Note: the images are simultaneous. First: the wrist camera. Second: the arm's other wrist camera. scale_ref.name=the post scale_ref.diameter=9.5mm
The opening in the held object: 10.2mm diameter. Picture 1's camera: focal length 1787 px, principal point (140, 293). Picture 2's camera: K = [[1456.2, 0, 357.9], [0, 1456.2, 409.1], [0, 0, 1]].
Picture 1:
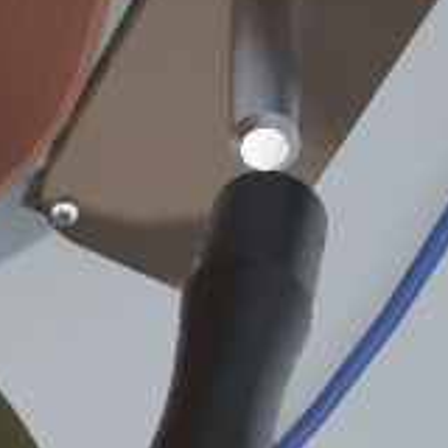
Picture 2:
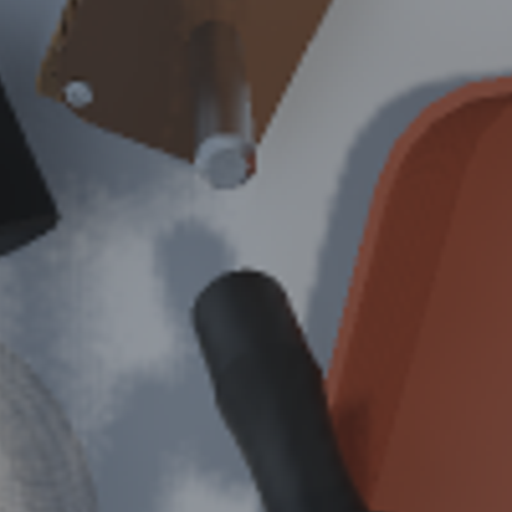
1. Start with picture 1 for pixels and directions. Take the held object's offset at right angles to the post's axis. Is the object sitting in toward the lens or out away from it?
in

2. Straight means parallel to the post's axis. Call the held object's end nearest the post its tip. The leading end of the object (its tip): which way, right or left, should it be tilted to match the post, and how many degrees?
Left, 8°

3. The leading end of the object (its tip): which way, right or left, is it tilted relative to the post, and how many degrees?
Right, 8°

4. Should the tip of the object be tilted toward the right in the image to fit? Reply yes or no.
no
